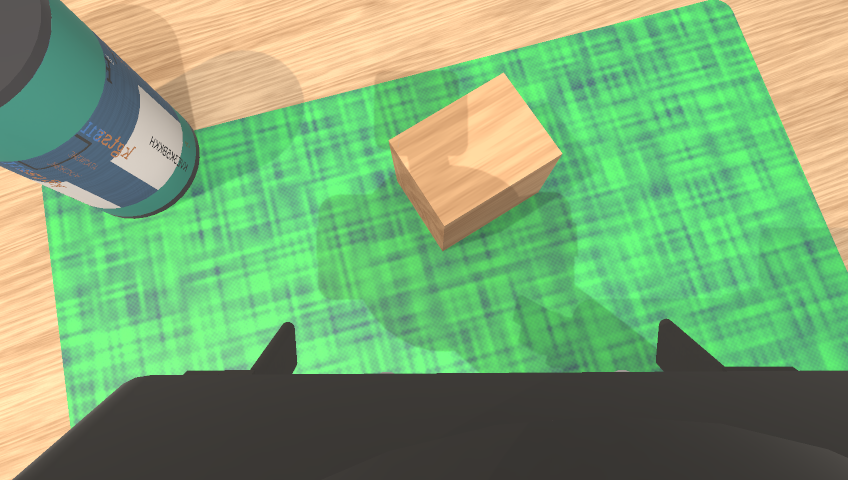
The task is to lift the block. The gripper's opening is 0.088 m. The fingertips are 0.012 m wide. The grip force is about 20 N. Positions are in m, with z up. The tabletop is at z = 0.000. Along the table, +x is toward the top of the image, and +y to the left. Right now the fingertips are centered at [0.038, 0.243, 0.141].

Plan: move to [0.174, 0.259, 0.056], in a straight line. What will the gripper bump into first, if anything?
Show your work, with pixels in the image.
Path of the gripper's tip: [475, 342] to [419, 41]
Height above the table: 0.141 m to 0.056 m
Nothing is in the way.
Answer: Nothing
